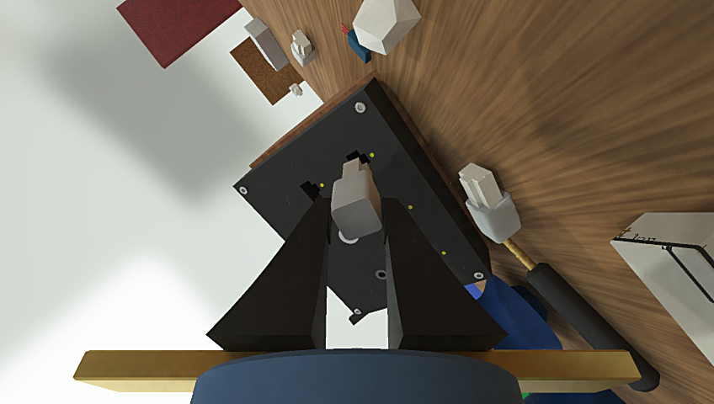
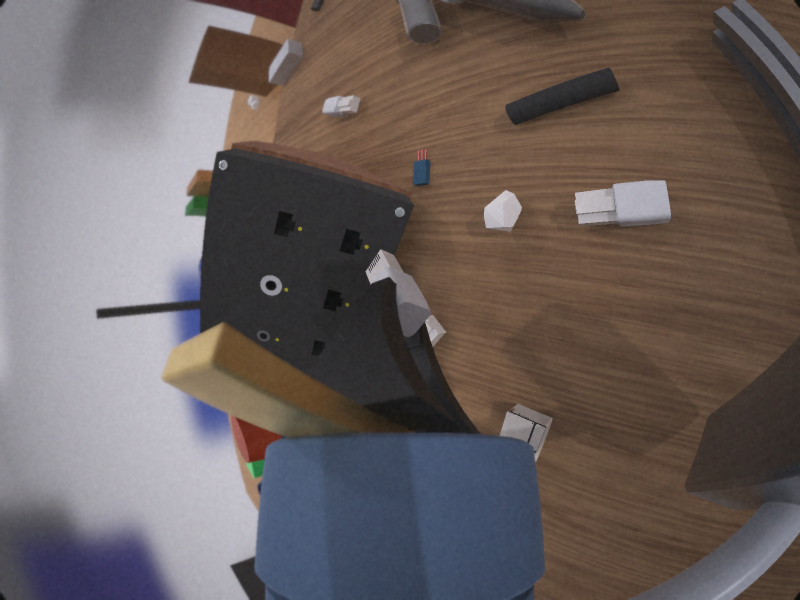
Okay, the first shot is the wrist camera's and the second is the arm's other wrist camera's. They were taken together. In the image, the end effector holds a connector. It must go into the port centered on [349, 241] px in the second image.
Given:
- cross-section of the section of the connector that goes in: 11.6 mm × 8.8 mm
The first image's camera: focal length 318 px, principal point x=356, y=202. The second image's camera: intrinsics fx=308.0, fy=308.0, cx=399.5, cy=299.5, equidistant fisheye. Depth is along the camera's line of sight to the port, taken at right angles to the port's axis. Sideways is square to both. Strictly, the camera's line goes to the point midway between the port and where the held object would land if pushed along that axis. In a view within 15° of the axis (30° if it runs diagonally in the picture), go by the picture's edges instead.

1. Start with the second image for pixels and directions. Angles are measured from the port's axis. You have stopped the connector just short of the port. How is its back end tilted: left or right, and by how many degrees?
Right, 10°
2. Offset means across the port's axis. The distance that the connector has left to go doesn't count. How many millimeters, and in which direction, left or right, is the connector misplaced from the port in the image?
12 mm, right
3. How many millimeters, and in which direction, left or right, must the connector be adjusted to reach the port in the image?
12 mm, left
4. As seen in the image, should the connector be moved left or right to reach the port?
Left
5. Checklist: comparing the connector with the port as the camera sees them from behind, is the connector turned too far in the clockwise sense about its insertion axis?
Yes
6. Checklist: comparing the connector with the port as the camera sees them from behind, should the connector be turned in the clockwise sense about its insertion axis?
No
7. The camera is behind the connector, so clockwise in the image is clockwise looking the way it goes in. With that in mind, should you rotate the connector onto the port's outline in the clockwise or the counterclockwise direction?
Rotate it in the counterclockwise direction.
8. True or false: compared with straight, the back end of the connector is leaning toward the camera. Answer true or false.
false
